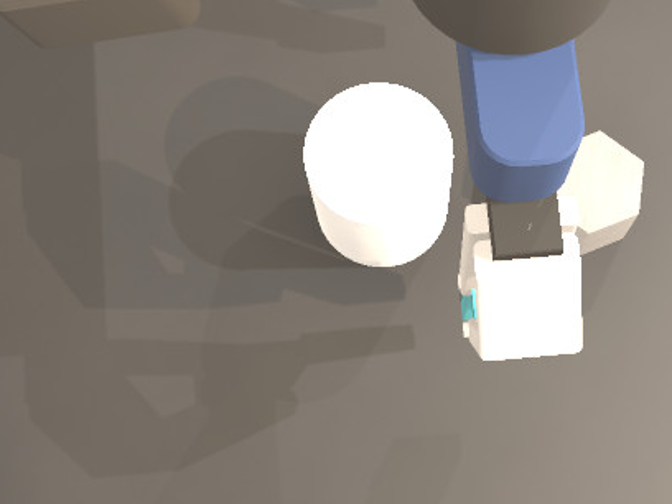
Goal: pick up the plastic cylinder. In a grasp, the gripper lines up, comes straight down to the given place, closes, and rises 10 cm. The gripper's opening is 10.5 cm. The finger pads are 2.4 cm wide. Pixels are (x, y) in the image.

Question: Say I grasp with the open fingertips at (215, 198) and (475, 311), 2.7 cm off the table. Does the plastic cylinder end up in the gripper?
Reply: No
